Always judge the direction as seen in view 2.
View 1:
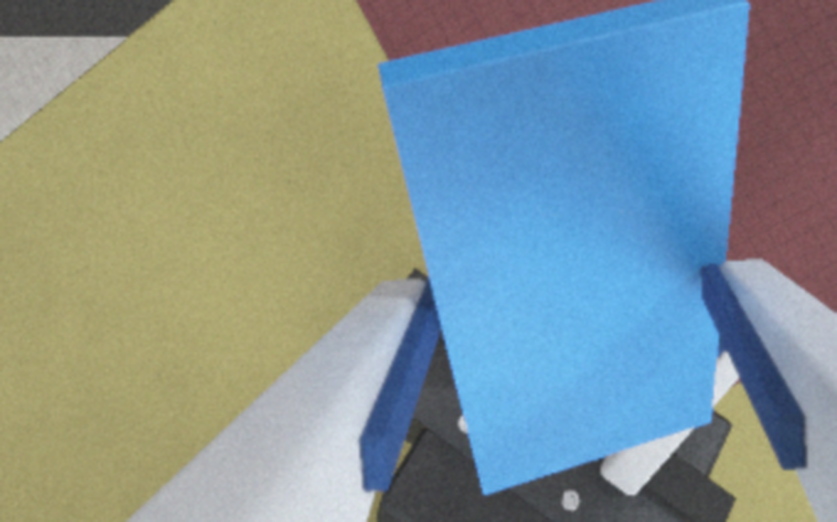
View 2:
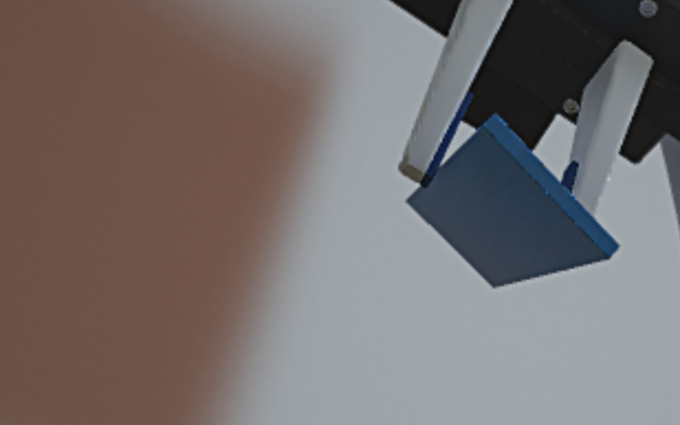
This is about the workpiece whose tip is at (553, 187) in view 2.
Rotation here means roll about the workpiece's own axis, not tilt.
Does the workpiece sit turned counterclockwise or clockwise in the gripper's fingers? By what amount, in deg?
15 degrees clockwise
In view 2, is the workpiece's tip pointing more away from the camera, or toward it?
toward
